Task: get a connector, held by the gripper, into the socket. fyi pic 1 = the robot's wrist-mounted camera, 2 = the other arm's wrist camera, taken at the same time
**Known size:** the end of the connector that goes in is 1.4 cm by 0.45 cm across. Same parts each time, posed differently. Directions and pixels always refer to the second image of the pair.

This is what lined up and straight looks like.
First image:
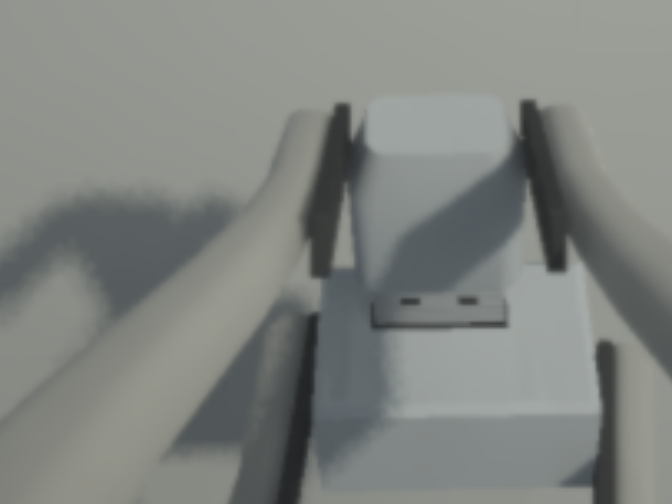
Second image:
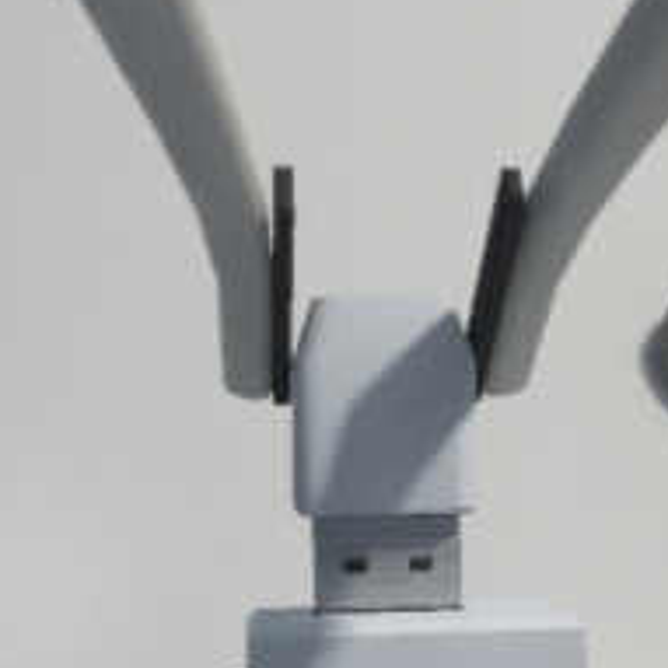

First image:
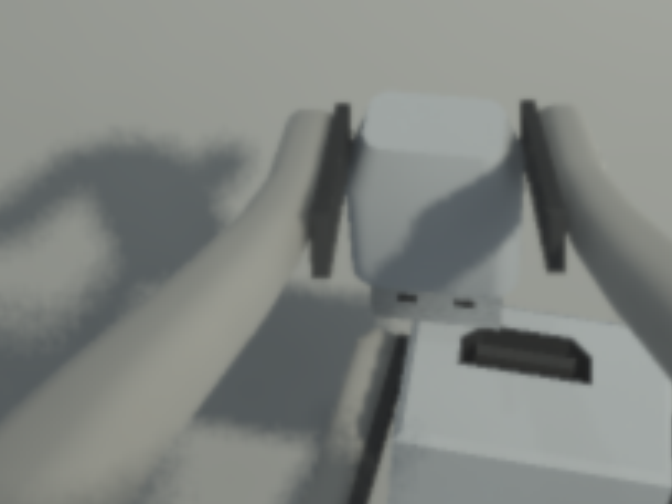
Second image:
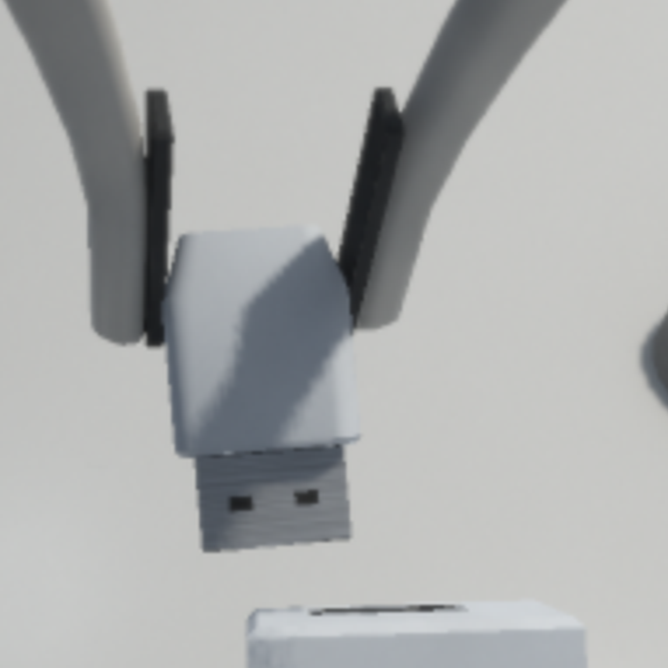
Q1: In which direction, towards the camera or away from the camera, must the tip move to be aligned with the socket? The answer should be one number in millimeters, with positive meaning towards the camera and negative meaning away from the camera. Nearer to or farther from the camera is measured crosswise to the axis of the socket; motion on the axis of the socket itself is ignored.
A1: -1
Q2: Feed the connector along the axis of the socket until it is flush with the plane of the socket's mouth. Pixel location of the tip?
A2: (278, 613)

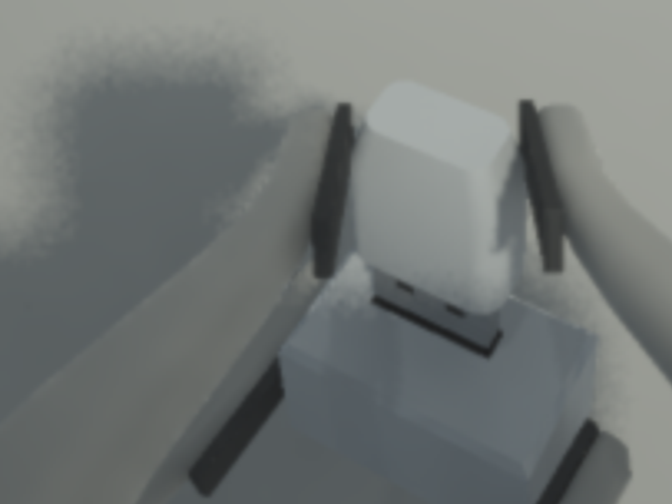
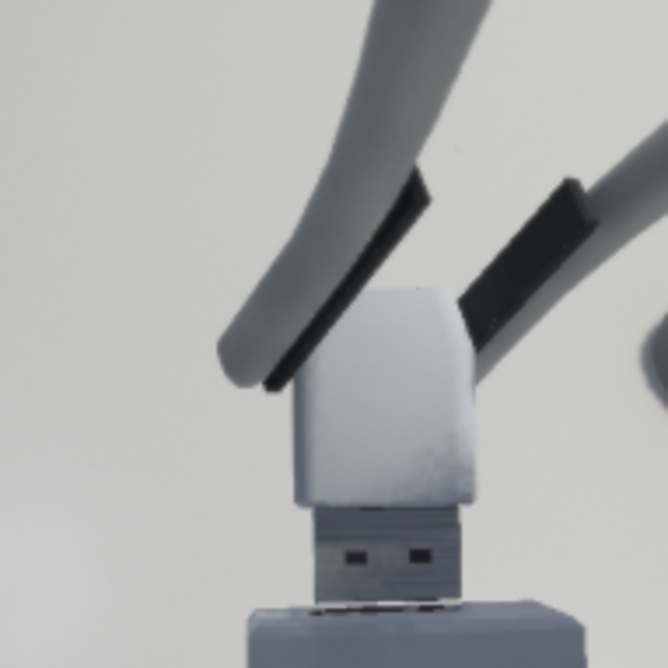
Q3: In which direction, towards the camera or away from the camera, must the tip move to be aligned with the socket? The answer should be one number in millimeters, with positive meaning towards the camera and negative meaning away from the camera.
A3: 0
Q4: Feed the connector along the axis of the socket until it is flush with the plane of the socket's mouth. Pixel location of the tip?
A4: (386, 609)

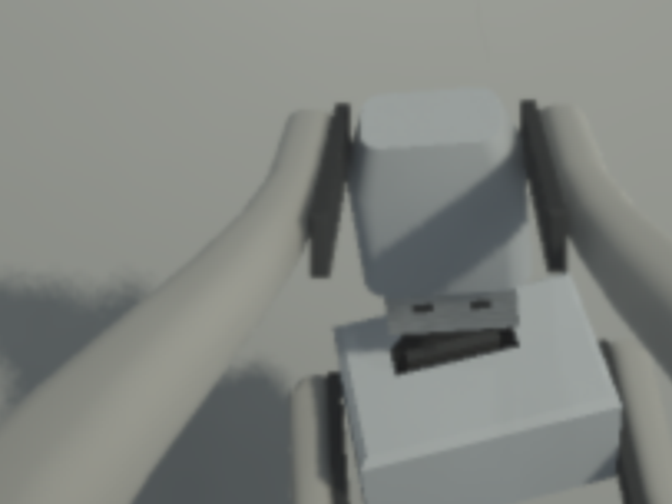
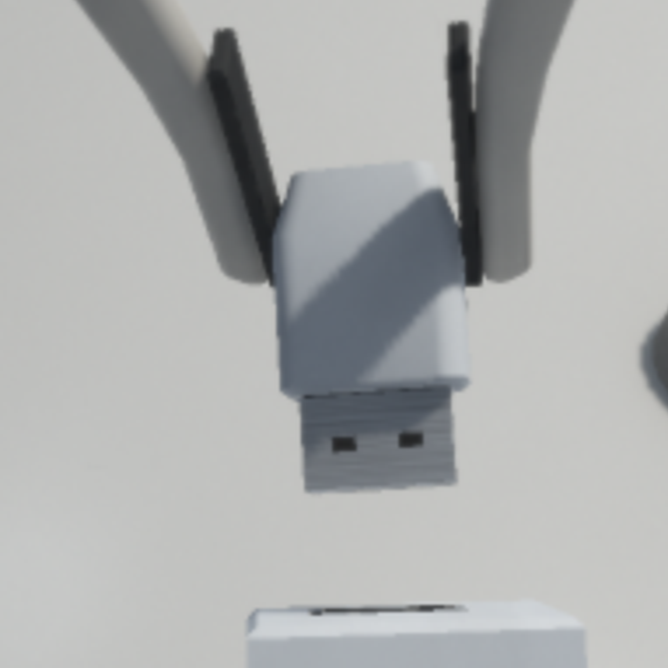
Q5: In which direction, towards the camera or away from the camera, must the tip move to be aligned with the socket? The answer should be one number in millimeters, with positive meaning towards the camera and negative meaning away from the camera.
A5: -4
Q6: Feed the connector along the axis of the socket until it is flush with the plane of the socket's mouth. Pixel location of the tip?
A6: (385, 614)
